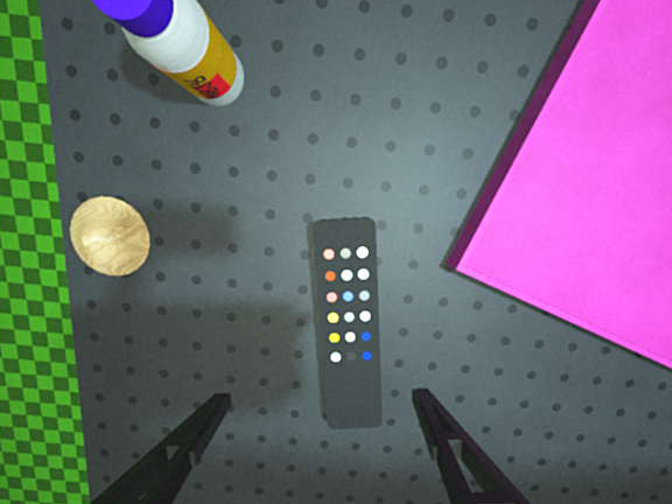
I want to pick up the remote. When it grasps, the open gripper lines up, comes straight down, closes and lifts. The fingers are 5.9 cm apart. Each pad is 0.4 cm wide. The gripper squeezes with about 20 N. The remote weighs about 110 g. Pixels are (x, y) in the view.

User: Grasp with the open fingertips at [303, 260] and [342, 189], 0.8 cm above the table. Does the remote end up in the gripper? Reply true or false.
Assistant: false
